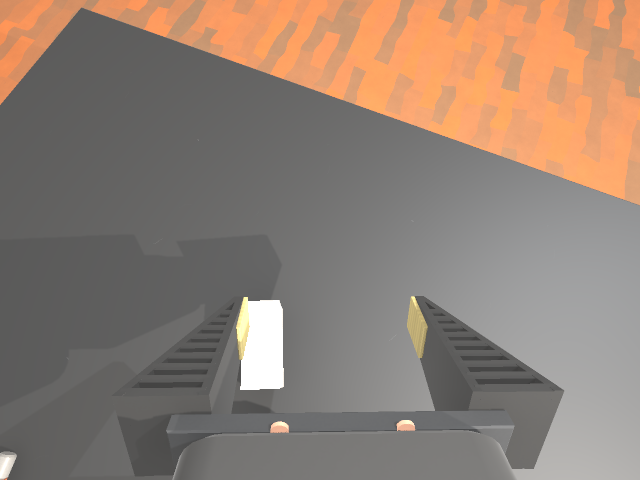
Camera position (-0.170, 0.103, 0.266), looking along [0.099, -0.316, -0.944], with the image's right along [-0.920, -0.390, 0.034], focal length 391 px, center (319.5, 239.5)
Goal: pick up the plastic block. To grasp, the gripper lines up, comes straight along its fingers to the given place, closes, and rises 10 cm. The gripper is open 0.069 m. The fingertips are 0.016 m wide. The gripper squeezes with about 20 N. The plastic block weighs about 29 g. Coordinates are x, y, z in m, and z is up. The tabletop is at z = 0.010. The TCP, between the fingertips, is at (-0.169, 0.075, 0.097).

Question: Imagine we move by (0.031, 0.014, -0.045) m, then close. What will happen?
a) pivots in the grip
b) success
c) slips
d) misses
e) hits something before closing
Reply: d

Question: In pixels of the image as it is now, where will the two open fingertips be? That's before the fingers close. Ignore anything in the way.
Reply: (196, 325) and (325, 325)
